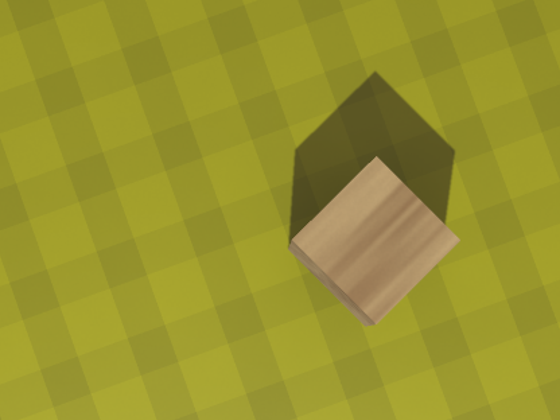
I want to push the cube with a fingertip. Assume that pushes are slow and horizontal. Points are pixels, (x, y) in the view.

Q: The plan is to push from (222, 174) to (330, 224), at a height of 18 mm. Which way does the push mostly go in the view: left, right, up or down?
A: right

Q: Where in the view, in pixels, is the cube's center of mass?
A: (370, 245)

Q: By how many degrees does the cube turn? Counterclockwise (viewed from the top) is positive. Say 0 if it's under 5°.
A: 0
